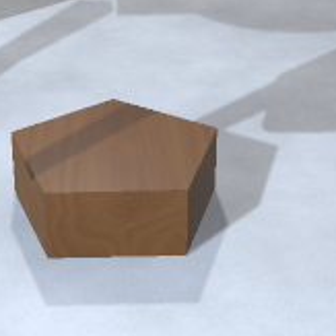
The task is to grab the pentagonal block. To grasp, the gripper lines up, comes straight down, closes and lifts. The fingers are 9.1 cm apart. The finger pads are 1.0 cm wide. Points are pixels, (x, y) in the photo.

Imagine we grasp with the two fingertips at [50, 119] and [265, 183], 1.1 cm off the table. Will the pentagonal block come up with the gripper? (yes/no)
yes
